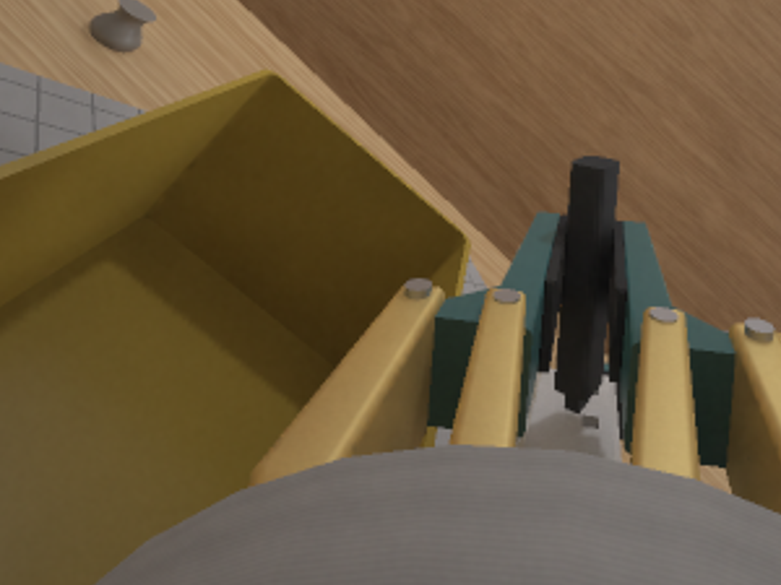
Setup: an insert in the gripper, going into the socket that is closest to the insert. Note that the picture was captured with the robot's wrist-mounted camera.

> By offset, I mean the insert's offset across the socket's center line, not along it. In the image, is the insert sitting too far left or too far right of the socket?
Left

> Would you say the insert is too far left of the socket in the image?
Yes

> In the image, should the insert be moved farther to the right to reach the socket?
Yes

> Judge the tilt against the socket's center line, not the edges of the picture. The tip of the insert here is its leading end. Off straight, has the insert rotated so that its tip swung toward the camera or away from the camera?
Away from the camera

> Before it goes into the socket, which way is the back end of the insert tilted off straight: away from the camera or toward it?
The back end is tilted 11.9° toward the camera.
